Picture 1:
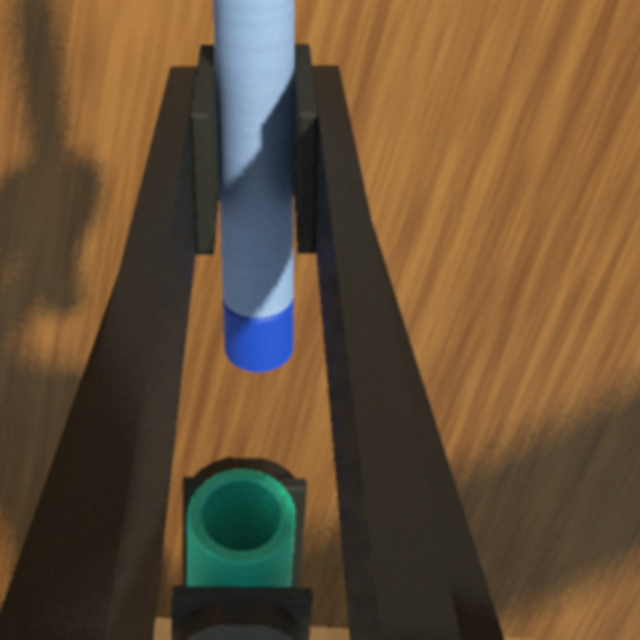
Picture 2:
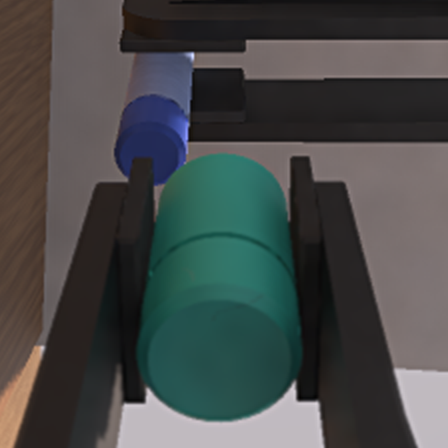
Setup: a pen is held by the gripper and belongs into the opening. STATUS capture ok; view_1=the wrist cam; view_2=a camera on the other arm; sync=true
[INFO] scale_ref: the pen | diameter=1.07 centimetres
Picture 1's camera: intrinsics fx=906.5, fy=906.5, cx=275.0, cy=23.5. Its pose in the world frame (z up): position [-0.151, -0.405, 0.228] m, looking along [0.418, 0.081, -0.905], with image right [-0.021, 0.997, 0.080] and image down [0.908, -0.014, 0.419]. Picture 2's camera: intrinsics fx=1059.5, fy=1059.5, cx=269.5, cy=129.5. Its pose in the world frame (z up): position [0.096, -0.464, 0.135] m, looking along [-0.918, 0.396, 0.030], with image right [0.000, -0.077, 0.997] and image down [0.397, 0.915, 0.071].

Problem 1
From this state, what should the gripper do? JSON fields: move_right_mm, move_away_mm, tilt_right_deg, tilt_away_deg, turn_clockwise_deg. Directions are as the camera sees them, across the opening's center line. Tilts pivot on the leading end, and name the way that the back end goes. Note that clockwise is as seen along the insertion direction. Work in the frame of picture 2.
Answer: {"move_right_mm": 10.7, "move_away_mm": -3.1, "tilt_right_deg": 1, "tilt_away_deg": 2, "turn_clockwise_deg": 0}
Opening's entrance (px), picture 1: (241, 512)
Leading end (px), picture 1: (258, 351)
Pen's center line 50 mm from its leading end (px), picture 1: (254, 58)
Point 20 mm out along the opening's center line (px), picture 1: (245, 414)
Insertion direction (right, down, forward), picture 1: [-0.04, 0.92, 0.39]
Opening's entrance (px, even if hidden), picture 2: (222, 211)
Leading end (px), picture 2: (149, 157)
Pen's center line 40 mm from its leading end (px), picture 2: (163, 59)
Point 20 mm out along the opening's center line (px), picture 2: (223, 149)
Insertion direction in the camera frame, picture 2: [0.03, 0.38, -0.92]
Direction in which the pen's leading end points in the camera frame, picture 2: [0.04, 0.42, -0.91]
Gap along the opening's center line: 2.2 cm
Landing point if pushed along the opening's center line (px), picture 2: (137, 224)
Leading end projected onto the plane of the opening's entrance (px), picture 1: (254, 453)
